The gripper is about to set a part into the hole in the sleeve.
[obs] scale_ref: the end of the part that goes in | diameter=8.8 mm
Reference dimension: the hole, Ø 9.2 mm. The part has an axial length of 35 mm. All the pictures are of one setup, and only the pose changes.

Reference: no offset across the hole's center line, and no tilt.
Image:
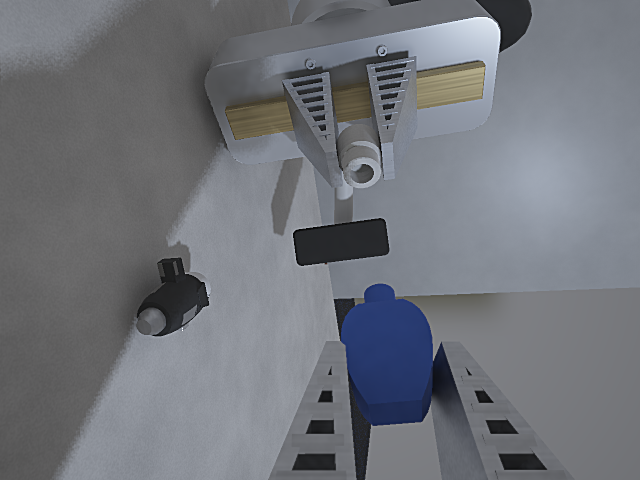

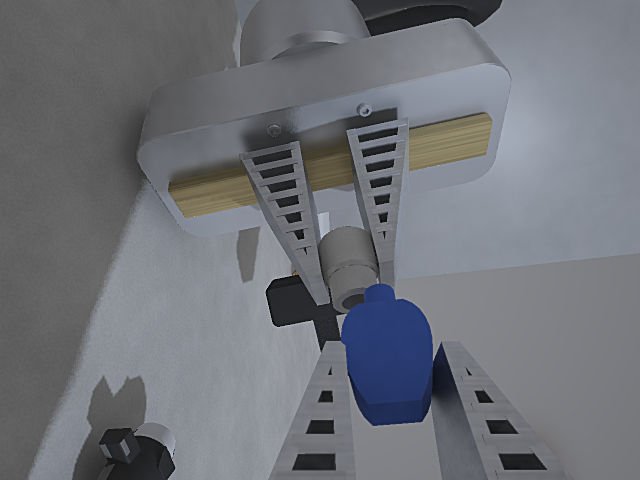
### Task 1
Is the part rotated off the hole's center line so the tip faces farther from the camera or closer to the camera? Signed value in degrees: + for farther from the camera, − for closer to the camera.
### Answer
7
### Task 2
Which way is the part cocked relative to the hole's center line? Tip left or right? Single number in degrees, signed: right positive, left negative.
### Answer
5
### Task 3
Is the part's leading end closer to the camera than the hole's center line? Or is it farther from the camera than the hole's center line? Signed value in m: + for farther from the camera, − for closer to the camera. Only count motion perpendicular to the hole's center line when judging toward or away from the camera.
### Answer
-0.0059
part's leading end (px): (378, 292)
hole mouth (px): (357, 302)
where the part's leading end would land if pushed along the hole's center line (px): (377, 287)

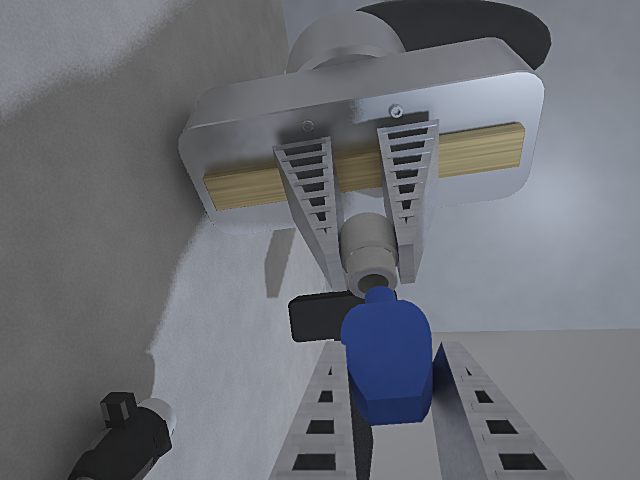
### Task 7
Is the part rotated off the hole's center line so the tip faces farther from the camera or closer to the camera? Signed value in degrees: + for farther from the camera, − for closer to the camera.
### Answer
2
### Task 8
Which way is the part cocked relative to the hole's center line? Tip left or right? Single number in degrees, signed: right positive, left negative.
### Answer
0
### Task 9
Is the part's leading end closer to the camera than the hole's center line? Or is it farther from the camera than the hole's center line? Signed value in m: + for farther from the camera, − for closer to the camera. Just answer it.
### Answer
0.0012
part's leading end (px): (379, 295)
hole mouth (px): (373, 284)
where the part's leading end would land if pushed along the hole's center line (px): (378, 286)

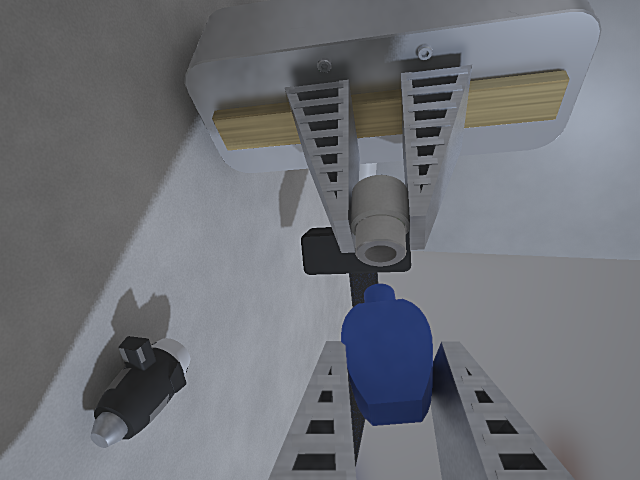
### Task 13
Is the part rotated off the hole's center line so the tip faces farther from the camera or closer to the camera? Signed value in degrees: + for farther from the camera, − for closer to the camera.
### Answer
11
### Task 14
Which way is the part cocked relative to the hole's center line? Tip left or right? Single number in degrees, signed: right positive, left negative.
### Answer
-6
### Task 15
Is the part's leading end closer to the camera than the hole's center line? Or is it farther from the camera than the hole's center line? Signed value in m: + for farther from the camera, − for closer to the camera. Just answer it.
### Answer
0.0051
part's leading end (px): (378, 292)
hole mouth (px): (380, 254)
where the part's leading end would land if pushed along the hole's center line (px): (378, 263)

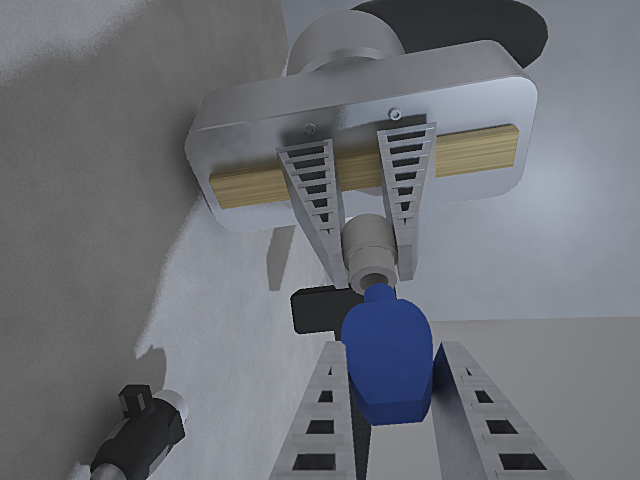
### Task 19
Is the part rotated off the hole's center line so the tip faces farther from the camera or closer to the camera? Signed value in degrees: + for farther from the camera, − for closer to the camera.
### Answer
0
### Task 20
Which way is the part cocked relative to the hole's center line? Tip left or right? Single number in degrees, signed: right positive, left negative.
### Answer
0
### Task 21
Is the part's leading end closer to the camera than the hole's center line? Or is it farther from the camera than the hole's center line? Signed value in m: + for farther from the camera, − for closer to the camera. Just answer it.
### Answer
-0.0059
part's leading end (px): (378, 292)
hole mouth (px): (373, 282)
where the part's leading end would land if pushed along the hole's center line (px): (375, 269)

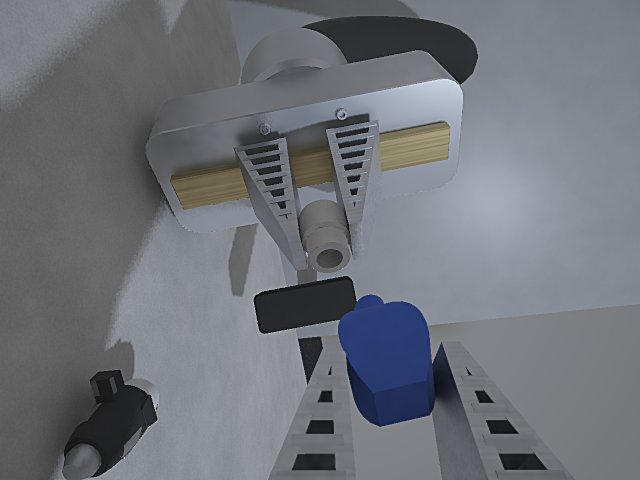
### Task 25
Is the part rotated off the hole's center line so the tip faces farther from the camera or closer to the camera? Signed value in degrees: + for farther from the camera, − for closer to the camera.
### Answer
11
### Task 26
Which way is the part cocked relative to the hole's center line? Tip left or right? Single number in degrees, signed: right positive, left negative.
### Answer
-2
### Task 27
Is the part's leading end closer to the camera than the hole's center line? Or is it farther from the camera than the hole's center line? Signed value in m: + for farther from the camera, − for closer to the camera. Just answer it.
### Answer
-0.0022
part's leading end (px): (369, 305)
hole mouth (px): (329, 258)
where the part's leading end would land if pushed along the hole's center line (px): (353, 248)

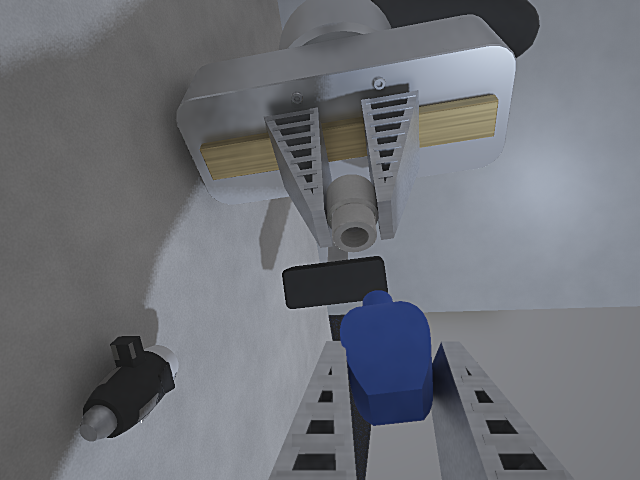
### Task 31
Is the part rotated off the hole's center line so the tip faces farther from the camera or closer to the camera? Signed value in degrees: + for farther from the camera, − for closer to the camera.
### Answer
9
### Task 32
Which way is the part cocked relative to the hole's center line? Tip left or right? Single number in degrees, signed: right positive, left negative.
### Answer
-2
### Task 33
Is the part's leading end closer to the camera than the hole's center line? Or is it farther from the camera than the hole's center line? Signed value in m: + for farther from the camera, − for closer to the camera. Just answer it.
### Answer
0.0044
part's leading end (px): (377, 301)
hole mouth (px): (354, 237)
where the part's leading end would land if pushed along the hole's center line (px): (369, 245)

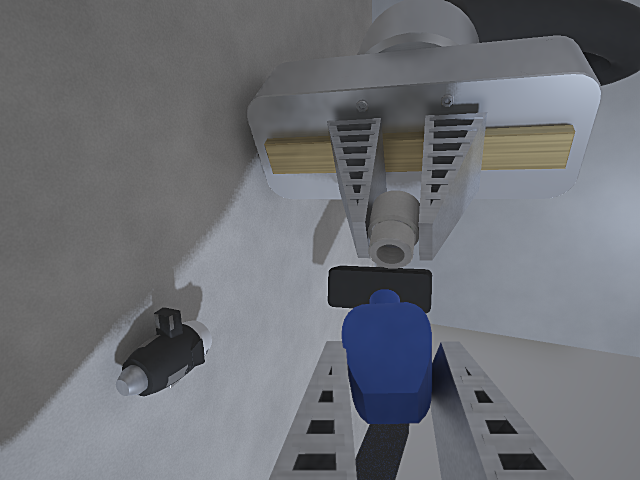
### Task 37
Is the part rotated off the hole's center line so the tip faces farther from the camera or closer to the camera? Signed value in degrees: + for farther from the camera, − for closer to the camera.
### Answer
9
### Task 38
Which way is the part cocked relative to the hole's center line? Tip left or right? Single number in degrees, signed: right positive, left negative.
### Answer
-8
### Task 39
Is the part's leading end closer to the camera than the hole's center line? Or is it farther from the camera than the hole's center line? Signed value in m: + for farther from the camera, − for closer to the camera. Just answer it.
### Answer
-0.0021
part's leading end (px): (384, 299)
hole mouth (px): (390, 254)
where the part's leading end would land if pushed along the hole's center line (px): (391, 250)
